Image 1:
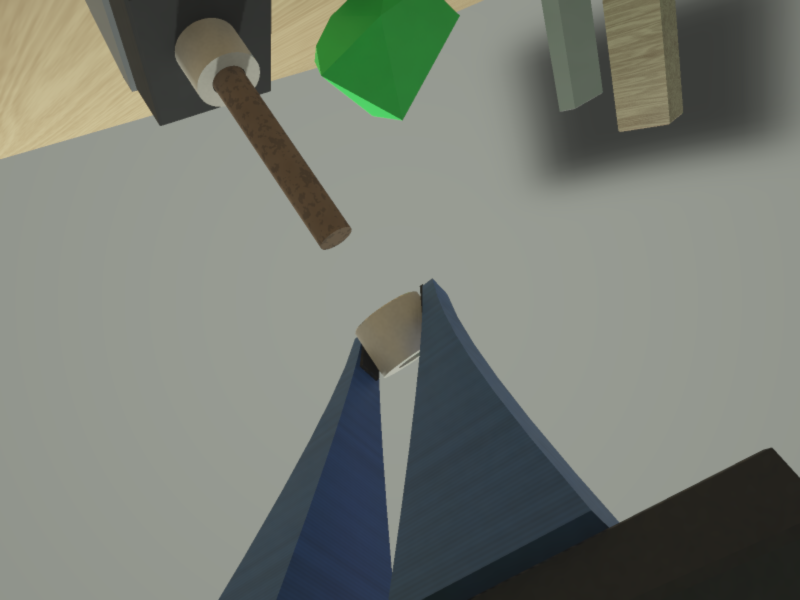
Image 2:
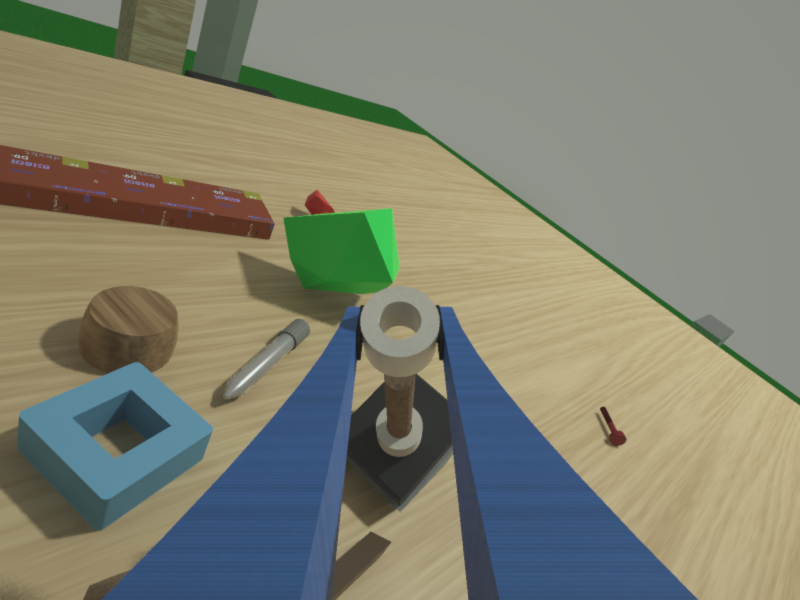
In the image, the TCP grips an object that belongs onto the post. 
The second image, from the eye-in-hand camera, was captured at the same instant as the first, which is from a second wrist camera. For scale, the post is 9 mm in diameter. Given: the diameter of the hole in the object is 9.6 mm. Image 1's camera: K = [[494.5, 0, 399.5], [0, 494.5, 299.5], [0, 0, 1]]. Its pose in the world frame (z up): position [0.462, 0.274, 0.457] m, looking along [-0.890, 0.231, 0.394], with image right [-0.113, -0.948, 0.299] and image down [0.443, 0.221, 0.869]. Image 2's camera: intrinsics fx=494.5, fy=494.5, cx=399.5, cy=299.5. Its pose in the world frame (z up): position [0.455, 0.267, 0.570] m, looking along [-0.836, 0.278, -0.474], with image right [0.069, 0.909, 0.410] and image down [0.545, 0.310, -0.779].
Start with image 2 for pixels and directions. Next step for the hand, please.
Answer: It's lined up and straight, so slide it straight on.
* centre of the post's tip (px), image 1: [336, 238]
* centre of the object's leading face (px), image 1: [386, 312]
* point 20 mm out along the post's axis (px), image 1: [380, 304]
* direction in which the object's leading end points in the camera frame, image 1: [-0.56, -0.81, 0.19]
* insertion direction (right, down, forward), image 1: [-0.56, -0.81, 0.19]
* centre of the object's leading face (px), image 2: [400, 343]
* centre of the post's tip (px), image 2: [399, 375]
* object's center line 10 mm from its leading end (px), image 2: [400, 325]
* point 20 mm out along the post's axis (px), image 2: [399, 346]
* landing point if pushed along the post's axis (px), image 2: [399, 375]
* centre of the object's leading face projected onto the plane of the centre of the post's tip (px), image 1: [336, 238]
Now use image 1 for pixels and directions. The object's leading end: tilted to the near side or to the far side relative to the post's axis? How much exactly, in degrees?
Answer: 0°
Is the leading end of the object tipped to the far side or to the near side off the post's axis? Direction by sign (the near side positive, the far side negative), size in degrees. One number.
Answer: 0
